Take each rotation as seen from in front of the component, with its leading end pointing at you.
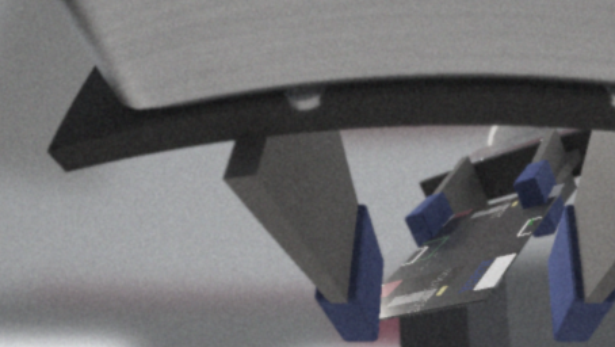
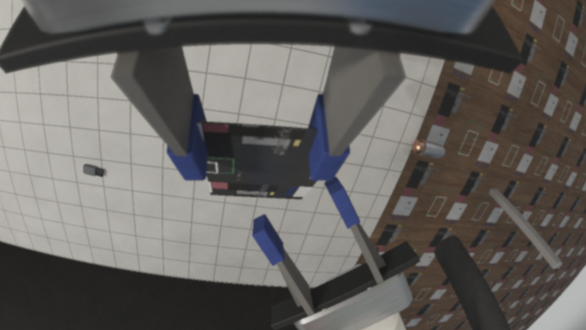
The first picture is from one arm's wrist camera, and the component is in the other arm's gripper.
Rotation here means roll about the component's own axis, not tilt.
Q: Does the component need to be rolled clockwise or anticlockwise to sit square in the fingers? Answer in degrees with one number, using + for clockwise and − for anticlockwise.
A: 1.5

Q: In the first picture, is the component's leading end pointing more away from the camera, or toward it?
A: Toward

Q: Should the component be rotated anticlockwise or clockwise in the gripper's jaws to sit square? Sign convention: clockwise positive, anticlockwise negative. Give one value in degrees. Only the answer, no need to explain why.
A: 1.5

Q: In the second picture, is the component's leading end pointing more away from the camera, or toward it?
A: Away
